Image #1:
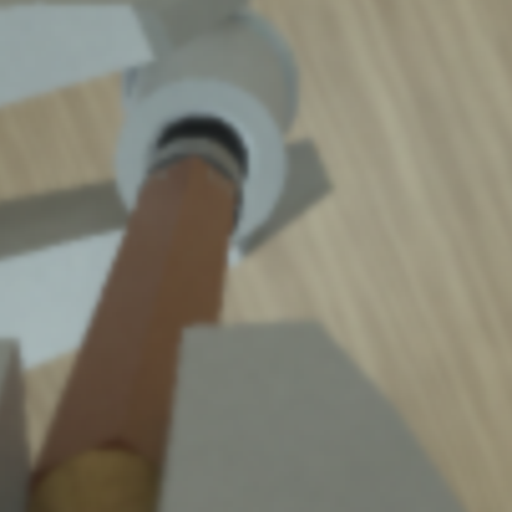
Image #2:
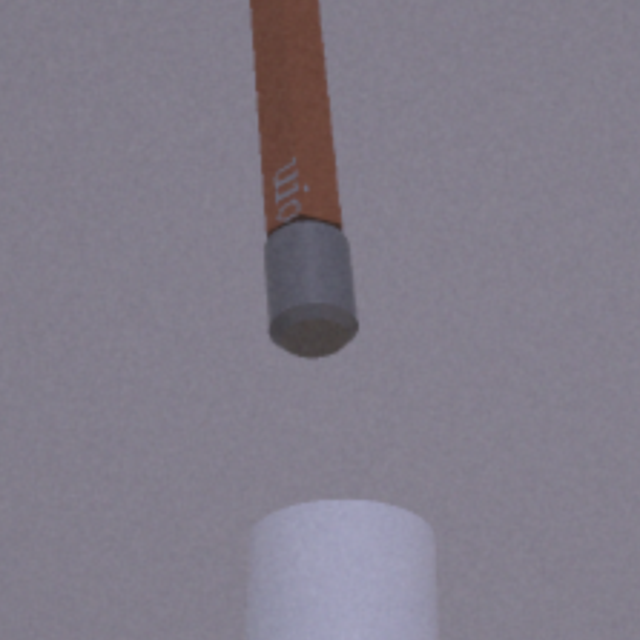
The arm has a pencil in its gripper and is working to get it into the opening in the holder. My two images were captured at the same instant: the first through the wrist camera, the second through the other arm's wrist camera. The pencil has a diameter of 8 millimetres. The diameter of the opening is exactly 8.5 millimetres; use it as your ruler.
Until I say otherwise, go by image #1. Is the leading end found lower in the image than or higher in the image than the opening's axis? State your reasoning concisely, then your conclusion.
Leading end at (193, 186), opening at (200, 163)
Gap along the axis ≈ 20.6 mm
Pushed straight in, it lands at (201, 131)
Its miss has a component of 32.4 px up in the image
Scale that way ≈ 11.37 px/mm
Offset = 32.4 / 11.37 = 2.8 mm
So: Higher

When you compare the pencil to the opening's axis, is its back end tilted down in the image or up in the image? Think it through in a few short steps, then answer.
Leading end at (193, 186)
50 mm back along its center line: (164, 304)
If it were straight, that would be at (166, 378)
The difference has a component of 73.2 px up in the image
At about 16.31 px/mm, that's 73.2 / 16.31 = 4.5 mm
Its back end leans asin(4.5 / 50) = 5° that way, so its leading end points down in the image
So: Up

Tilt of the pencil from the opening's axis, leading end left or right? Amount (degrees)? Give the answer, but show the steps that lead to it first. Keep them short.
Leading end at (193, 186)
50 mm back along its center line: (164, 304)
If it were straight, that would be at (166, 378)
The difference has a component of 1.8 px left
At about 16.56 px/mm, that's 1.8 / 16.56 = 0.1 mm
Its back end leans asin(0.1 / 50) = 0° that way
So: 0 degrees
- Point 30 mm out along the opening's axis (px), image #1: (188, 252)
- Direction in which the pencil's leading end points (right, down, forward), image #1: [-0.01, -0.01, 1.00]
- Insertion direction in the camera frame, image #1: [-0.01, -0.10, 0.99]
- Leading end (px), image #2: (314, 338)
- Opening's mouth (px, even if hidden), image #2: (342, 541)
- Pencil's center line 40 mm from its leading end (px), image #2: (287, 23)
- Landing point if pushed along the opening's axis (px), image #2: (312, 549)
